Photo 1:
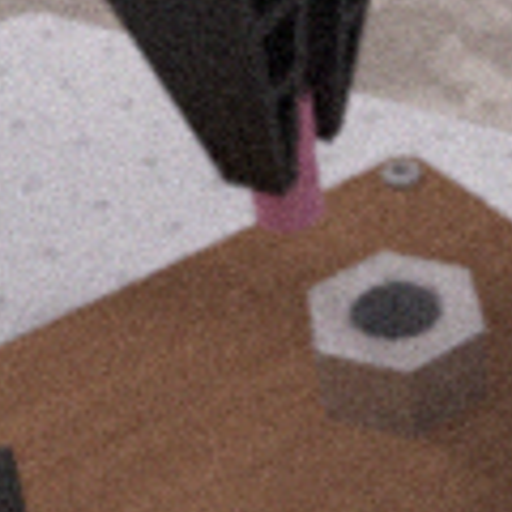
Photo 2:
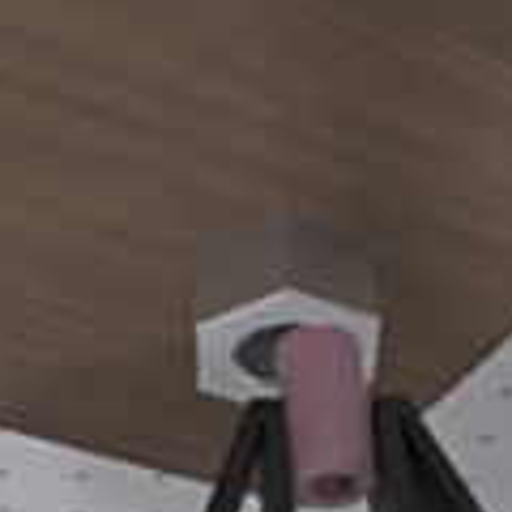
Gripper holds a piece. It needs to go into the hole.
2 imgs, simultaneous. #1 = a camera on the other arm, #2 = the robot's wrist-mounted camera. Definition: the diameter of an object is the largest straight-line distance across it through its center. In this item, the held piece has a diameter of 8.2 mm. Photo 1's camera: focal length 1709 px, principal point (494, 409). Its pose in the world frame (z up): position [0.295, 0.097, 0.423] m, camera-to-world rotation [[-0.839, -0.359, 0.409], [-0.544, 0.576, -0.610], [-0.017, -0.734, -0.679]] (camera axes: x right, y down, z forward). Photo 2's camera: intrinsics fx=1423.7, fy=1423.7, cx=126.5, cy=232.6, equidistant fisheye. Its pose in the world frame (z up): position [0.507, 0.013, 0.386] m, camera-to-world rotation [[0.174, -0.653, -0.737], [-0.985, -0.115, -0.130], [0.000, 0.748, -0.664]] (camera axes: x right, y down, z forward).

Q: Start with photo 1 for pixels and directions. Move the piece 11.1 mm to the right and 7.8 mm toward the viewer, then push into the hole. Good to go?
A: Yes. It's already straight, so go ahead.
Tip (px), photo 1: (289, 211)
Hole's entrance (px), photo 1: (394, 306)
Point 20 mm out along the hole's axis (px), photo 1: (384, 164)
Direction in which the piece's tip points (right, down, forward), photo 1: [0.04, 0.74, 0.67]
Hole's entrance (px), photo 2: (286, 357)
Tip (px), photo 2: (318, 351)
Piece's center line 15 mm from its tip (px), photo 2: (332, 483)
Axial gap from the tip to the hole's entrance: 9.3 mm
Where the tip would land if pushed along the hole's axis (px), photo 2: (310, 276)
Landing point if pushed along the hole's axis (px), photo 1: (296, 274)
